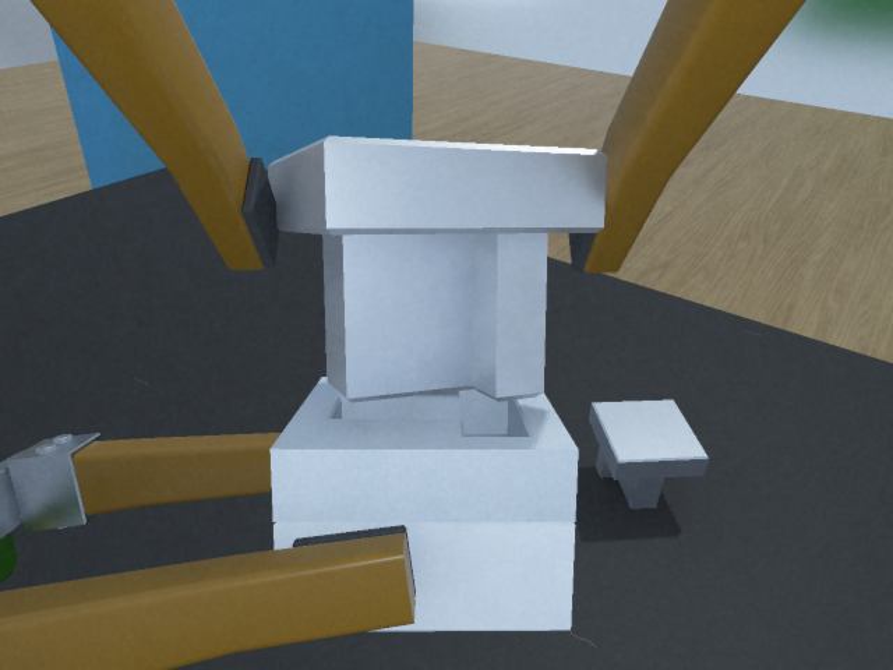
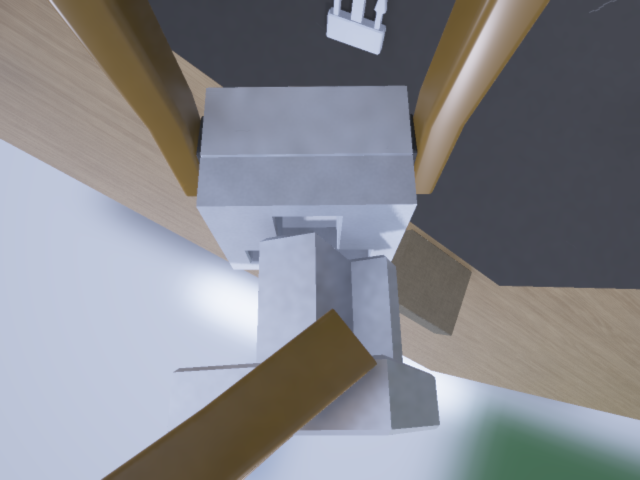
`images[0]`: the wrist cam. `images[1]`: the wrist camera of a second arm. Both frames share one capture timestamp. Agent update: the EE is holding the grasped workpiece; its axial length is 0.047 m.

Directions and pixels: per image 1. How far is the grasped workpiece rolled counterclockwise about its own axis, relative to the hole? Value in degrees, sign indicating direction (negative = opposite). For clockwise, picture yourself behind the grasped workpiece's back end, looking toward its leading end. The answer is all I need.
+23

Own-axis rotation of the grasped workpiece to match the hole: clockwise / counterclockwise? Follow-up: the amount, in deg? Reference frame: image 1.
23 degrees clockwise

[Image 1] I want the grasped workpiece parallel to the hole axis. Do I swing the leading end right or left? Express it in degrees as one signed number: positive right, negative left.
0

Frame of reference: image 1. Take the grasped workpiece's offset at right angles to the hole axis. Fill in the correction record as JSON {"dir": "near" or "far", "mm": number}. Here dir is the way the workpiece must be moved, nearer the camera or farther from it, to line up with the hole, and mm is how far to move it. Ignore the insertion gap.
{"dir": "near", "mm": 1.9}

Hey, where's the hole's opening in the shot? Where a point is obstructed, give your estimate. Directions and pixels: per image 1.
[427, 406]

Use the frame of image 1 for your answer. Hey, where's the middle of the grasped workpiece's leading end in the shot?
[422, 386]

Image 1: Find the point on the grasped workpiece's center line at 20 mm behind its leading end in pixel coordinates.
[421, 291]

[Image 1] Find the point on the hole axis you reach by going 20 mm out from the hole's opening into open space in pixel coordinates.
[427, 311]

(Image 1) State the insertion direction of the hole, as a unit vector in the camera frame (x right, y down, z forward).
[-0.01, 0.99, 0.17]

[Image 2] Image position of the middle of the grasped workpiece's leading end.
[315, 254]

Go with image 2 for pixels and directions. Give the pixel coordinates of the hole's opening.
[309, 242]

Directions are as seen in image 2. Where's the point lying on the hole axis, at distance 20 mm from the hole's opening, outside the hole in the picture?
[309, 311]

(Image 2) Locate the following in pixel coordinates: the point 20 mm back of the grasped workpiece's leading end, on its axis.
[316, 324]

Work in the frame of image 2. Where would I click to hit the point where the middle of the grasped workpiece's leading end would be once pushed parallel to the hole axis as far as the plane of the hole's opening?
[315, 241]

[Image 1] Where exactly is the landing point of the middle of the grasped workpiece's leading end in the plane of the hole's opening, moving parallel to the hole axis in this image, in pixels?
[422, 404]

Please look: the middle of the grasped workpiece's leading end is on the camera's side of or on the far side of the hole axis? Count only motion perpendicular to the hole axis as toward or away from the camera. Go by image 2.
Camera's side

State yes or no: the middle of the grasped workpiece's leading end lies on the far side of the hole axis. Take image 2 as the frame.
No
